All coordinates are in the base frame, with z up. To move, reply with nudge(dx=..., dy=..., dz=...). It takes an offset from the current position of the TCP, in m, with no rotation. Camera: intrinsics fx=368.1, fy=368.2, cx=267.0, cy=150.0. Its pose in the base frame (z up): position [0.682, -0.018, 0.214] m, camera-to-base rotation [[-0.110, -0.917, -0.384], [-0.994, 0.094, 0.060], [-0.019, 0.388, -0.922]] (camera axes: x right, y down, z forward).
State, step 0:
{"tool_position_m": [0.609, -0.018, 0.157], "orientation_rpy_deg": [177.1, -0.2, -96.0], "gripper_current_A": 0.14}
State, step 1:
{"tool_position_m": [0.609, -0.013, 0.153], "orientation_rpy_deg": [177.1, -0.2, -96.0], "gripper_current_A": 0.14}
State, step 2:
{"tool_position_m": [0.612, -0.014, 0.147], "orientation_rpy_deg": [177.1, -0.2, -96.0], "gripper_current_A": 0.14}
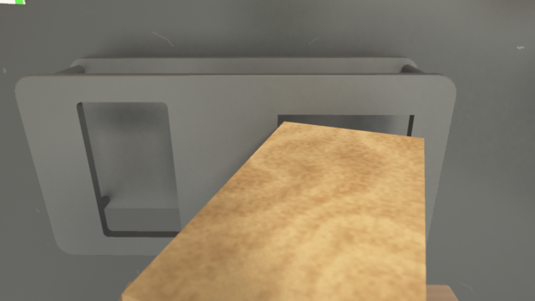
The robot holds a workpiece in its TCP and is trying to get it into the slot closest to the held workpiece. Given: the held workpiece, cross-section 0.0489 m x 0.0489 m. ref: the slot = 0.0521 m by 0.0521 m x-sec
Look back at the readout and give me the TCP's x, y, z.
[0.612, -0.014, 0.147]

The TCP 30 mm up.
nudge(dx=0.000, dy=0.000, dz=0.030)

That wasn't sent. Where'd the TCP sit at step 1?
[0.609, -0.013, 0.153]

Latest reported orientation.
[177.1, -0.2, -96.0]

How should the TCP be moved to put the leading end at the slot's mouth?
nudge(dx=0.000, dy=0.000, dz=-0.011)
